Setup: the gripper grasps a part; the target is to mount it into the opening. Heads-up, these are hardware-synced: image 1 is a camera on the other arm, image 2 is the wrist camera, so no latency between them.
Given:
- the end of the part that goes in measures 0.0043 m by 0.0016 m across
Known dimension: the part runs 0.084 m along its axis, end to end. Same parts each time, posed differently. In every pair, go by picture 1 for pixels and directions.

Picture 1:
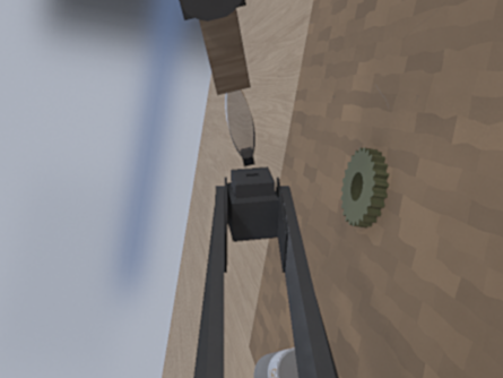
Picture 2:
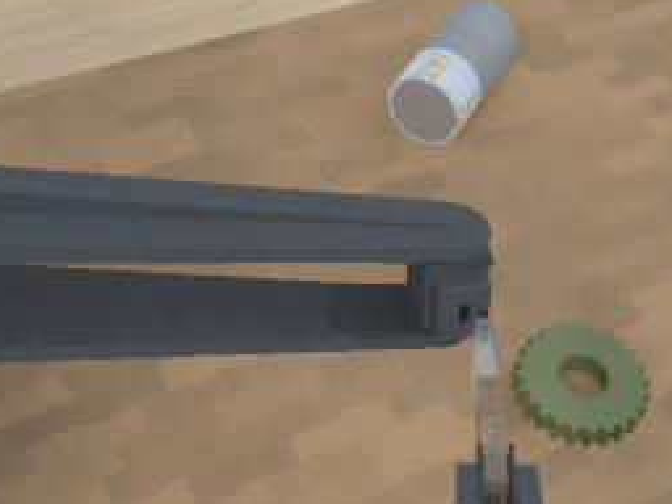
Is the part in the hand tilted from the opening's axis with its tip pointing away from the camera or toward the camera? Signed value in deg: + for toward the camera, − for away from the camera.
-17

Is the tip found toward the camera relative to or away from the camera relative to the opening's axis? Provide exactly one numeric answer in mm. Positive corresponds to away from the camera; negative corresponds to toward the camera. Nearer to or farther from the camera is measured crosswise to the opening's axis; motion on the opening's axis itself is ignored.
3

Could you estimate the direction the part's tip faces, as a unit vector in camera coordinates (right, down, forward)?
[0.18, 0.71, 0.68]

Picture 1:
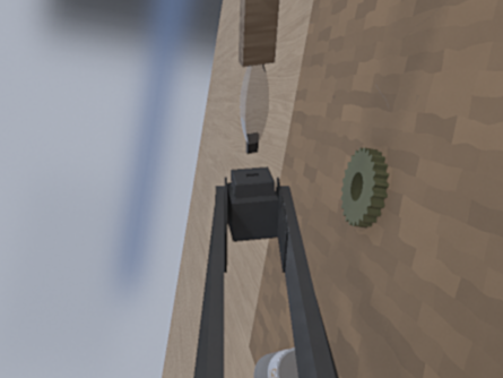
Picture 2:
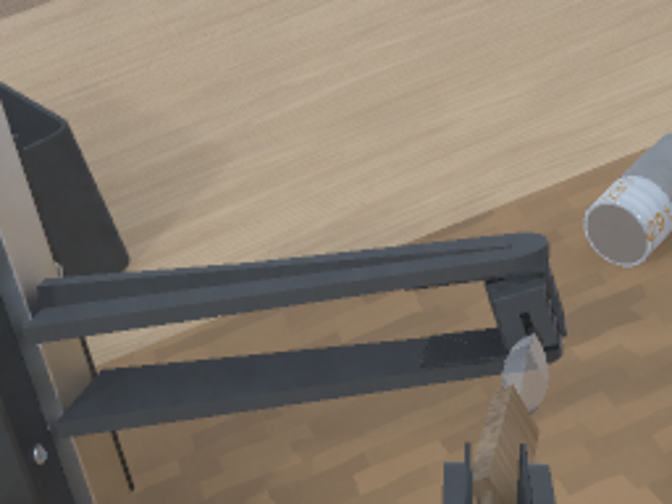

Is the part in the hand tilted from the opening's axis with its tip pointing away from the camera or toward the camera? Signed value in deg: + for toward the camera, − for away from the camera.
-8

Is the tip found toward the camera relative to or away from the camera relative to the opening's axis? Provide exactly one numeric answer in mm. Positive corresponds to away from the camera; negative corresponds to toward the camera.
2

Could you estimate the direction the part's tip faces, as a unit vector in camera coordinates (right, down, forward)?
[-0.01, 0.82, 0.58]

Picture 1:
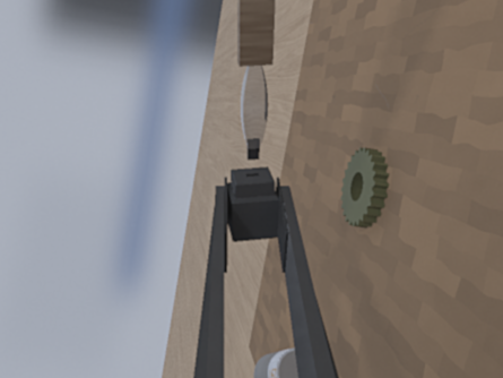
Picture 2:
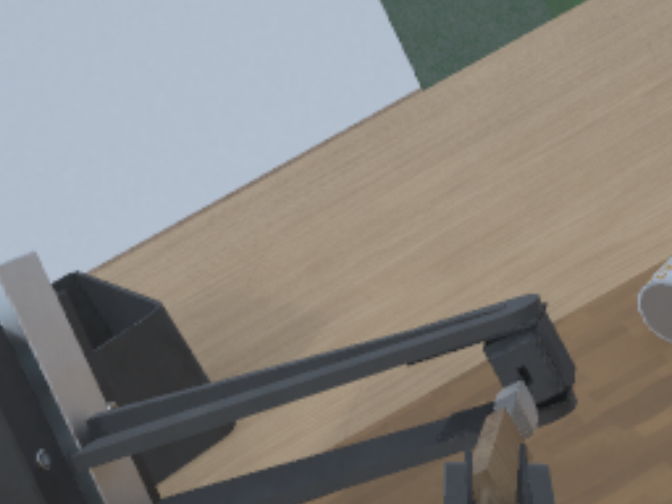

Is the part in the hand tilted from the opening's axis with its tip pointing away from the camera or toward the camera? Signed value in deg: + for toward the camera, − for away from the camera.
0

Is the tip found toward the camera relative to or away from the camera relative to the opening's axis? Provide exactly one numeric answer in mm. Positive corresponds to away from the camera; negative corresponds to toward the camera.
0

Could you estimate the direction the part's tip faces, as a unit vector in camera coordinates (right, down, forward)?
[0.01, 0.89, 0.45]
